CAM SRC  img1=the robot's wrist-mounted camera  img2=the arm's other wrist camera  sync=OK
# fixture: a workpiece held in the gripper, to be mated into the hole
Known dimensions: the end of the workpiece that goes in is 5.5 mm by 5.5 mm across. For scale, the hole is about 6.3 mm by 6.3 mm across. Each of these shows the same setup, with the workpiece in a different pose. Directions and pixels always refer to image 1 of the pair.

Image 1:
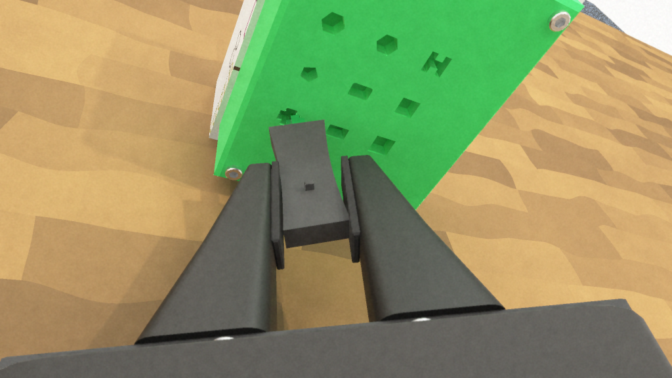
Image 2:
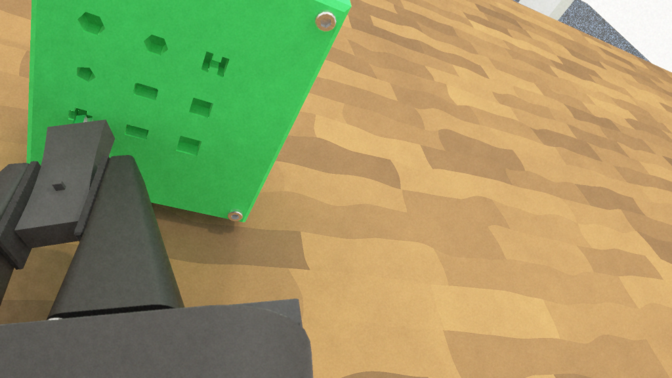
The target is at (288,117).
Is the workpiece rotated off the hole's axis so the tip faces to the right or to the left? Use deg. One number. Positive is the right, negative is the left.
-5.4
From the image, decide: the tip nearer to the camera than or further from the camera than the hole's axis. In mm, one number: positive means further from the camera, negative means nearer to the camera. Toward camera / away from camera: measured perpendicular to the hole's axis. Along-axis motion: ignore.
-0.1
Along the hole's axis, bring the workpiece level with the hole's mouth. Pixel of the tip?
(295,117)

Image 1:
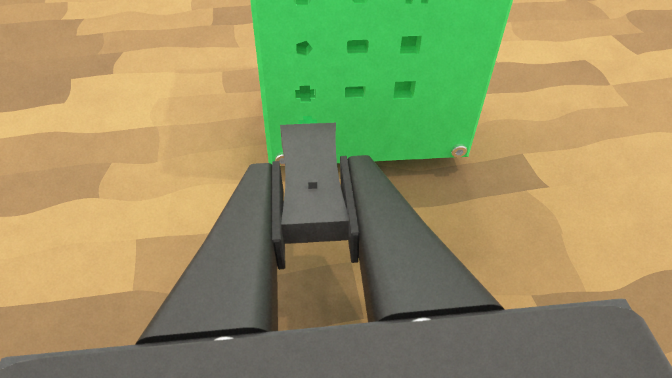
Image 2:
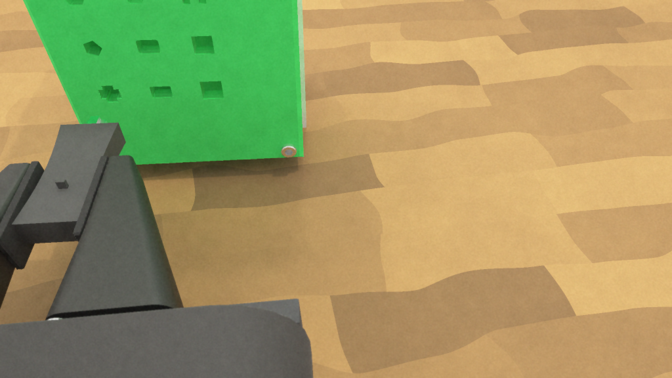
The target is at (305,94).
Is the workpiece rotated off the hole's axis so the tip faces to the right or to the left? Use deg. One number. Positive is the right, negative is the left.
0.2
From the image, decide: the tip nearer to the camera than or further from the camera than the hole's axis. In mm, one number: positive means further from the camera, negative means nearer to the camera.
0.0
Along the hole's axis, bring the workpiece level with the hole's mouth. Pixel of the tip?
(305,94)

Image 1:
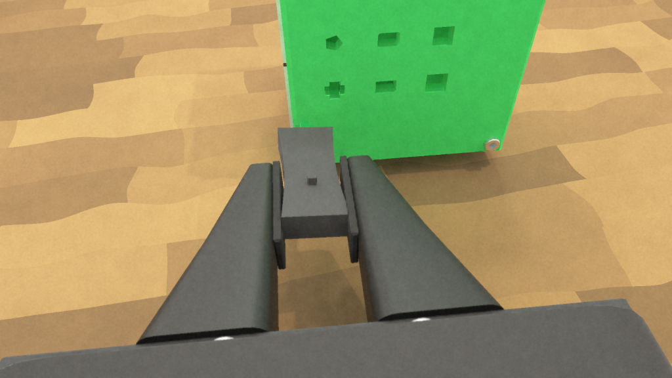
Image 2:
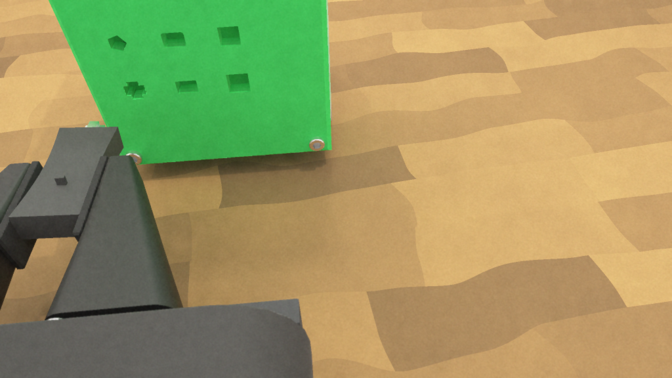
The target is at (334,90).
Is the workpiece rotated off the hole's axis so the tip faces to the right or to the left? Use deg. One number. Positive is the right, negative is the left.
-1.6
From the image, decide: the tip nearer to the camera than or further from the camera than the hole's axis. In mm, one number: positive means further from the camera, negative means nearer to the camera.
4.1
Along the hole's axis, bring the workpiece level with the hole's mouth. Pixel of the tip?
(302,104)
